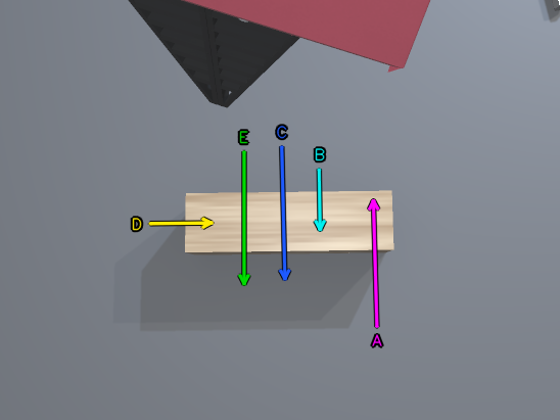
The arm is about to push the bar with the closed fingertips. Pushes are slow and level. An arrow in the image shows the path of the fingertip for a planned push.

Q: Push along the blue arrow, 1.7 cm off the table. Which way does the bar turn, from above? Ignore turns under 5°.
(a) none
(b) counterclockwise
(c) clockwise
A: b
